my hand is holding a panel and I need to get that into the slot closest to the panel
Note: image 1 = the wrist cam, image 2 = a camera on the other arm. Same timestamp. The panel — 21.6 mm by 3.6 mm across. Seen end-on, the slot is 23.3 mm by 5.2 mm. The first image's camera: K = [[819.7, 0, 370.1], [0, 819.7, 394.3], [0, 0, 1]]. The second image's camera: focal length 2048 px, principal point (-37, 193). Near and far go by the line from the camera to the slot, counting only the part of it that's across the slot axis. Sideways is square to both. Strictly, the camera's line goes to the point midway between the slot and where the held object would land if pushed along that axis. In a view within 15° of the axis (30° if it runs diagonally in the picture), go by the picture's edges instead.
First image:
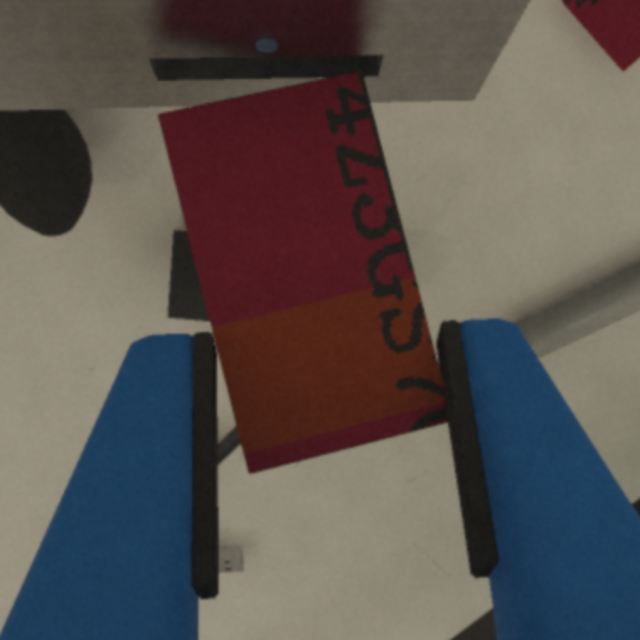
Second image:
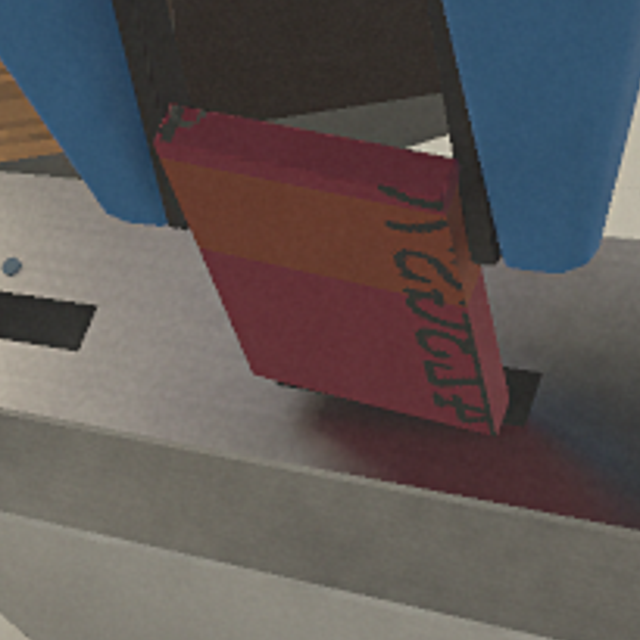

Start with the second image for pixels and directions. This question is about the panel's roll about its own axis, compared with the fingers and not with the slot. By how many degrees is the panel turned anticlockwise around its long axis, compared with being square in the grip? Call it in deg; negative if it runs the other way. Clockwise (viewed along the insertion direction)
0
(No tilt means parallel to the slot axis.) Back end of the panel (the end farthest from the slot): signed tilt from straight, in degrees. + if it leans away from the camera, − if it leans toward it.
-8°
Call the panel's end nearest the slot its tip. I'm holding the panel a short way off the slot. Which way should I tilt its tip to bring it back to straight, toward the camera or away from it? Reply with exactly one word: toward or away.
toward
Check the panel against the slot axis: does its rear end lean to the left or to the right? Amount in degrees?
8° right
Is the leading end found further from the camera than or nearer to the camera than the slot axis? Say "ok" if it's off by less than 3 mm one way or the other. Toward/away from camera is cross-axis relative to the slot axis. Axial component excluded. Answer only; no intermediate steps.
ok
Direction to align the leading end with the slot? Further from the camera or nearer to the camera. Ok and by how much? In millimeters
1 mm further
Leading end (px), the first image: (261, 97)
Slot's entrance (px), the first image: (268, 68)
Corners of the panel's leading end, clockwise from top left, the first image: (156, 113), (362, 69), (359, 83), (162, 126)
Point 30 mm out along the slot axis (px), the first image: (284, 358)
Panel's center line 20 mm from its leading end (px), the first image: (308, 281)
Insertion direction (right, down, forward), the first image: [-0.06, -1.00, 0.03]
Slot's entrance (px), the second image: (404, 379)
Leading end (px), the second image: (378, 387)
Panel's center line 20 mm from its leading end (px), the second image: (341, 273)
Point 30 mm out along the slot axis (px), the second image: (278, 190)
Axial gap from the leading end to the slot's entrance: 2 mm
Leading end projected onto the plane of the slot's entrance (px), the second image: (386, 399)
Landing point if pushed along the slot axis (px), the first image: (260, 77)
